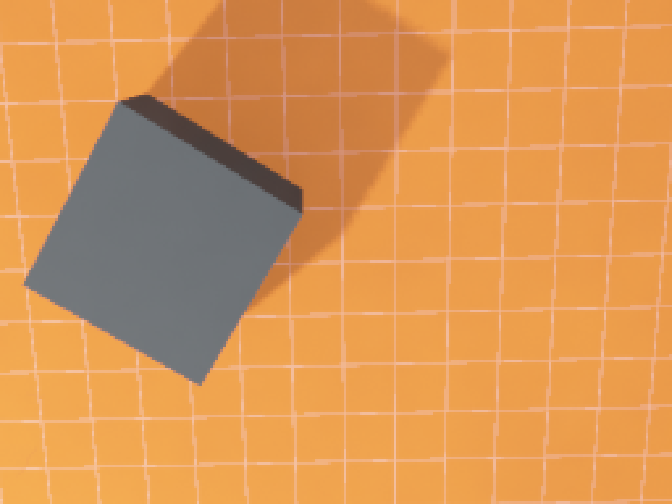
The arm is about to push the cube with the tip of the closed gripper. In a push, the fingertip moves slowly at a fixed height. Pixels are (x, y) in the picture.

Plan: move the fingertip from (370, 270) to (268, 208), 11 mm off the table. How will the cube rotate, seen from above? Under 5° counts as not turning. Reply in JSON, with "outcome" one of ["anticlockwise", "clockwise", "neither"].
{"outcome": "anticlockwise"}

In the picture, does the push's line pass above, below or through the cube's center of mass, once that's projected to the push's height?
Above it

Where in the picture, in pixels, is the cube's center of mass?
(172, 233)

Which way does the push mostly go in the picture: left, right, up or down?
left
